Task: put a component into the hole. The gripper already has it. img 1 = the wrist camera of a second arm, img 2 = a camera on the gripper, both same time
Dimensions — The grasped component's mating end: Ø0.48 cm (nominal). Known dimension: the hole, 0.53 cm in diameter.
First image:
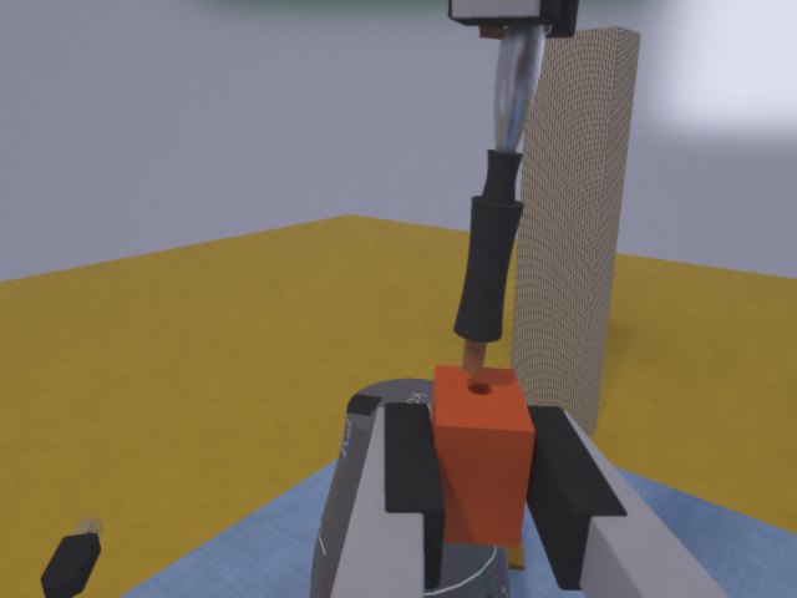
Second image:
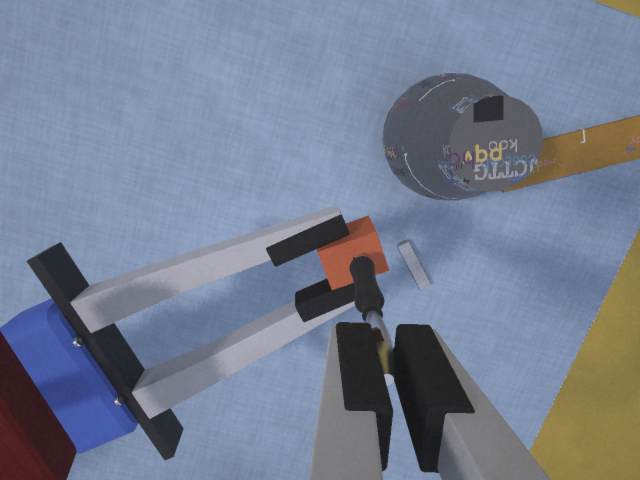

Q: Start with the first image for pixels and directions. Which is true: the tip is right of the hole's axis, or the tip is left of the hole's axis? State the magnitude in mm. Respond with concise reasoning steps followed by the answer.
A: Tip at (471, 369), hole at (480, 388)
Gap along the axis ≈ 4.1 mm
Pushed straight in, it lands at (470, 386)
Its miss has a component of 10.5 px left
Scale that way ≈ 4.58 px/mm
Offset = 10.5 / 4.58 = 2.3 mm
Answer: Left, 2.3 mm
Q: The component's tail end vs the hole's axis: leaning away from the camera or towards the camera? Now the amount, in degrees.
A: Towards, 1°
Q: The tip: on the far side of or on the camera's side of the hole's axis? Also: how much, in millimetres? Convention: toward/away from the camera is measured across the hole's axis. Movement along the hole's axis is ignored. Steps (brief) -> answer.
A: The first image: tip at (471, 369), hole at (480, 388)
The second image: tip at (360, 259), hole at (358, 261)
Let g be the gap along the axis, d the offset away from the first image's camera, and s the offset to the right in the first image
s ≈ -2.3 mm
In the first image it looks 3.9 mm out along the axis: 0.89 g + 0.46 d = 3.9
In the second image it looks 0.7 mm across the axis (right is positive): 1.0 d - 0.07 s = 0.7
Solving: g = 4.1 mm, d = 0.5 mm
Answer: Far side, 0.5 mm
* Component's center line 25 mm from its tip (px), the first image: (488, 260)
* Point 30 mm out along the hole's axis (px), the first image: (493, 256)
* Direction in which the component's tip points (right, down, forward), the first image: [-0.09, 0.93, 0.35]
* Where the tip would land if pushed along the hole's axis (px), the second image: (359, 255)
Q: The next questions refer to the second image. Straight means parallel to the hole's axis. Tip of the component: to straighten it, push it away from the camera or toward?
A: Away
